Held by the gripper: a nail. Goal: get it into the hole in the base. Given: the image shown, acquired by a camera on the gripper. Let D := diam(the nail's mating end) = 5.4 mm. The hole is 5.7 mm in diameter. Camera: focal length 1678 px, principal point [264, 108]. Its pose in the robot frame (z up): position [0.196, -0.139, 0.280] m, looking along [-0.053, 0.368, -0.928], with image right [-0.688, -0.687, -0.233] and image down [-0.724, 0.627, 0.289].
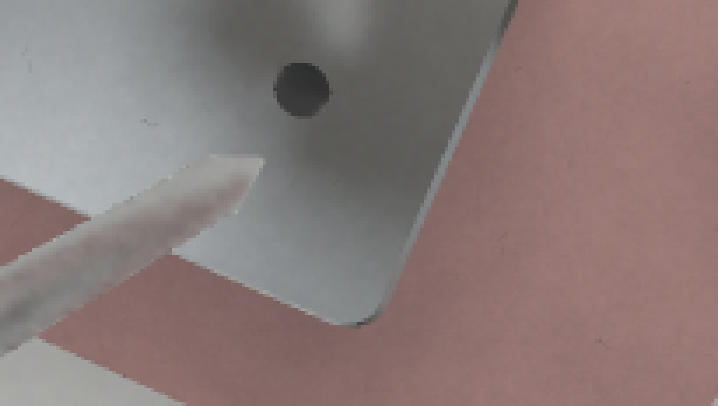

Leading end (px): [260, 160]
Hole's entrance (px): [301, 90]
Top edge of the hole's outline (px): [302, 62]
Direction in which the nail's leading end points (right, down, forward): [0.45, -0.24, 0.86]
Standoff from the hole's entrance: 18.5 mm
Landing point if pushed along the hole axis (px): [303, 101]
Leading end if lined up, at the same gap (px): [257, 148]
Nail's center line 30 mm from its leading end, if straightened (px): [162, 292]
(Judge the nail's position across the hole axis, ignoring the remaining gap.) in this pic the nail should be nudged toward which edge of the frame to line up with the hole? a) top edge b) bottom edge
a
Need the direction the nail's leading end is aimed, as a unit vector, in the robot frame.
[-0.18, -0.14, -0.97]
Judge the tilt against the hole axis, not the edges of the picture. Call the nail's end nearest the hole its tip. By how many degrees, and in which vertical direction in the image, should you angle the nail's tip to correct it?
2° up
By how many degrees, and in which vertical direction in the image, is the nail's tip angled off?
2° down
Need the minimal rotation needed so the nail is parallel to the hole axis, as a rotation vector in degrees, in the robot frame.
[8, -11, 0]
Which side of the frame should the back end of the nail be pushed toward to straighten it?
Right
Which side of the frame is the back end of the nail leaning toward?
Left
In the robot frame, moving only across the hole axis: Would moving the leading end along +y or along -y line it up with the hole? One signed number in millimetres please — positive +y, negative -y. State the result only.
-0.6
